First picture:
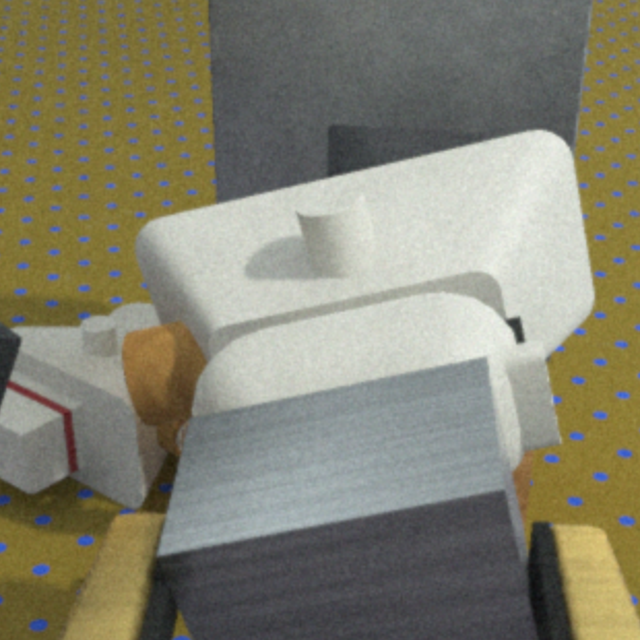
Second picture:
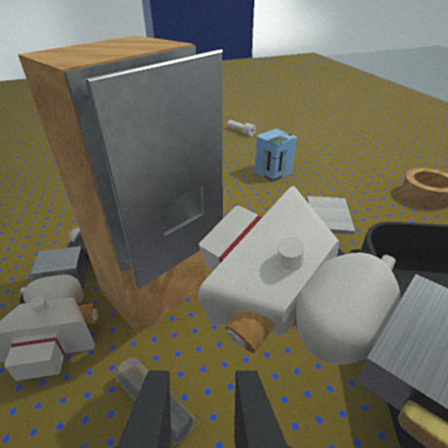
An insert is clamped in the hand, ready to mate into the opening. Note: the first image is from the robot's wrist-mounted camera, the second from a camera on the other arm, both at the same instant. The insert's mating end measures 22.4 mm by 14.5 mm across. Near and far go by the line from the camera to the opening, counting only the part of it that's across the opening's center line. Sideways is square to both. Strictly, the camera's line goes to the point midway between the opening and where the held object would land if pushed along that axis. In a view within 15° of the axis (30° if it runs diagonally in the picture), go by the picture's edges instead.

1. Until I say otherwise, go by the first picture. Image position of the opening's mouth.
(405, 181)
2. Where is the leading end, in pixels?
(367, 226)
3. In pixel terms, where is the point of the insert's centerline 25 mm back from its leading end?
(365, 310)
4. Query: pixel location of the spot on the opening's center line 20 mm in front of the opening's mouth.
(397, 232)
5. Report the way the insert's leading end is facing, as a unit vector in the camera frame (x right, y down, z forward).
[0.02, -0.57, 0.82]
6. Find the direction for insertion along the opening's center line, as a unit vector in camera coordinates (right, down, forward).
[0.09, -0.57, 0.82]
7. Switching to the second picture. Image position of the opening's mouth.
(183, 210)
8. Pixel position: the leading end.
(221, 235)
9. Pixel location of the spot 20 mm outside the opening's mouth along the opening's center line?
(214, 230)
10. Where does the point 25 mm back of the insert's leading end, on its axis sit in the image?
(276, 267)
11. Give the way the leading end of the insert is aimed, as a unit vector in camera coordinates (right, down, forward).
[-0.72, -0.40, 0.57]
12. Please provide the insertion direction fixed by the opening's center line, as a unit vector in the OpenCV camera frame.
[-0.67, -0.43, 0.60]
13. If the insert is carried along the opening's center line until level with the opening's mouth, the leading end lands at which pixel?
(176, 206)
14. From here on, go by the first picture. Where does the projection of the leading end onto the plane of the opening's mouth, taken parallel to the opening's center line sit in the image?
(382, 156)
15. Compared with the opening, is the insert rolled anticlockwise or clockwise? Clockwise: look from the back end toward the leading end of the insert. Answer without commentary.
Anticlockwise
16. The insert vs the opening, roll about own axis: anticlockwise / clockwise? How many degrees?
15° anticlockwise
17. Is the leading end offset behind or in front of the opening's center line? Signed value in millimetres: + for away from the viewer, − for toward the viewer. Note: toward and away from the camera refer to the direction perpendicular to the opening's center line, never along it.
-3
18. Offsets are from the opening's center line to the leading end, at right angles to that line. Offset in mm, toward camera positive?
3 mm
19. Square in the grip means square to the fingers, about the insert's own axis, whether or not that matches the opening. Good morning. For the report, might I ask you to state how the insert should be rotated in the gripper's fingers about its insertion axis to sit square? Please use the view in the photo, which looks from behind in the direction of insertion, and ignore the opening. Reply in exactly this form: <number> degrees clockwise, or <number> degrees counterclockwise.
15 degrees clockwise
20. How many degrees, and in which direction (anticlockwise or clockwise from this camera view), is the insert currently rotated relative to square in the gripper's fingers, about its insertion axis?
15°, anticlockwise
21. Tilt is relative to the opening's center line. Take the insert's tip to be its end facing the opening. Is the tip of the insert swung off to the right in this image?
No.
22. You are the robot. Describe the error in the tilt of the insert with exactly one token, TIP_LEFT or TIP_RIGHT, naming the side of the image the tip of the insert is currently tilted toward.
TIP_LEFT
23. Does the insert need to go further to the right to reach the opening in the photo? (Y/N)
Y
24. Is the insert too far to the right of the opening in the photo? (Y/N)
N
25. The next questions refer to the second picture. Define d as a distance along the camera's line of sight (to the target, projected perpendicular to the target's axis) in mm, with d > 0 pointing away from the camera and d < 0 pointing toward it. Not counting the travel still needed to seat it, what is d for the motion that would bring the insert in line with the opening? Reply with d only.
5
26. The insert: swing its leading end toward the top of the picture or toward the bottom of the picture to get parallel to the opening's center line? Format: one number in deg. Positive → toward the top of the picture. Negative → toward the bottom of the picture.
3
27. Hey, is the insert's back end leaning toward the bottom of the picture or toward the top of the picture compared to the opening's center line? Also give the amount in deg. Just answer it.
3° up
